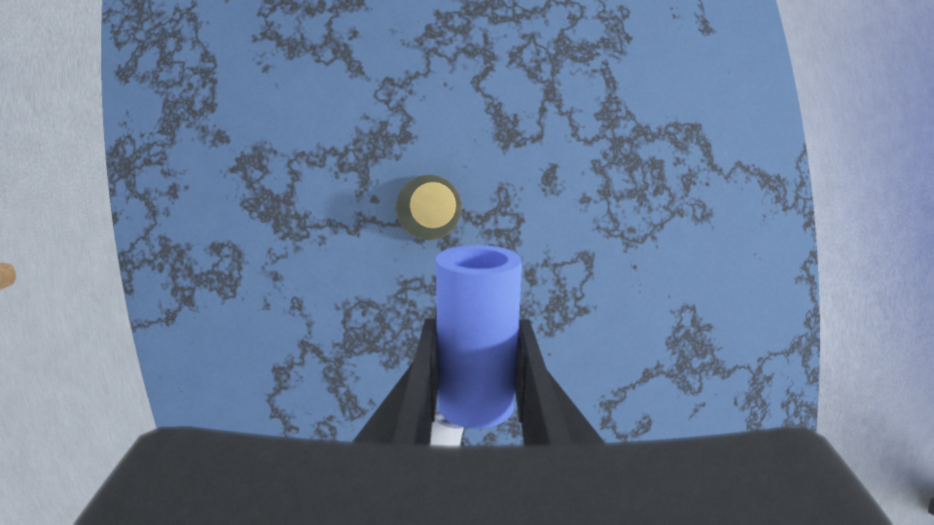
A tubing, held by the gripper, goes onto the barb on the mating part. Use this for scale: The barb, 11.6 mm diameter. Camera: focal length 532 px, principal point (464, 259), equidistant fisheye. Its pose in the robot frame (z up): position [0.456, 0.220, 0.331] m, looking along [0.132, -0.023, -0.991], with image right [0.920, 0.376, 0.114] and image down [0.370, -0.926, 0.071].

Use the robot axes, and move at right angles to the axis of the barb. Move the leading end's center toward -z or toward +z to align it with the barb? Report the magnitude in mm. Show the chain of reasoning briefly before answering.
Move to the right ≈ -5.2 mm, along [0.97, -0.02, 0.24]
Move away from the viewer ≈ -0.7 mm, along [0.24, 0.09, -0.97]
z: -5.2 × 0.24 + -0.7 × -0.97 = -0.6 mm
Final answer: 0.6 mm -z
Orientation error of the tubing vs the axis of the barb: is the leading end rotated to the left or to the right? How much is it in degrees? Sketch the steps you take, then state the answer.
Leading end at (476, 406)
30 mm back along its center line: (478, 288)
If it were straight, that would be at (528, 289)
The difference has a component of 46.0 px to the left
At about 4.66 px/mm, that's 46.0 / 4.66 = 9.9 mm
Its back end leans asin(9.9 / 30) = 19° that way, so its leading end points to the right
Final answer: 19 degrees right
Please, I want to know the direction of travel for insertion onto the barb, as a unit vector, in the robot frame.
[0.00, -1.00, -0.09]
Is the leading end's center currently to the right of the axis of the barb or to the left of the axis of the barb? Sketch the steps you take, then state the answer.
Leading end at (476, 406), barb at (446, 418)
Gap along the axis ≈ 5.5 mm
Pushed straight on, it lands at (466, 426)
Its miss has a component of 22.1 px to the right
Scale that way ≈ 4.25 px/mm
Offset = 22.1 / 4.25 = 5.2 mm
Final answer: Right
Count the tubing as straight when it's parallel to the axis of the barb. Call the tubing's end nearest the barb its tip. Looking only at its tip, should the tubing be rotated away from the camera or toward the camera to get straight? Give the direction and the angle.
Toward the camera, 17°
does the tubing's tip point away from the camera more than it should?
yes
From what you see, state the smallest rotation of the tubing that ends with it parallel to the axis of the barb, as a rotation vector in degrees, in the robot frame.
[-11, 2, -23]
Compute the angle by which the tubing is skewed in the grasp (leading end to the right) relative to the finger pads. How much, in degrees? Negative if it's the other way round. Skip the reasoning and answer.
0
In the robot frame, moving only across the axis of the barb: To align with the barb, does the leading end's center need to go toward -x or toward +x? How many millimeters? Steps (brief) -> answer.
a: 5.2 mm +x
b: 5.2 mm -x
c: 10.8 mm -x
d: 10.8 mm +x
Move to the right ≈ -5.2 mm, along [0.97, -0.02, 0.24]
Move away from the viewer ≈ -0.7 mm, along [0.24, 0.09, -0.97]
x: -5.2 × 0.97 + -0.7 × 0.24 = -5.2 mm
Final answer: b
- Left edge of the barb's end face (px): (428, 410)
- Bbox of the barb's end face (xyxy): [428, 408, 463, 428]
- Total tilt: 25 degrees
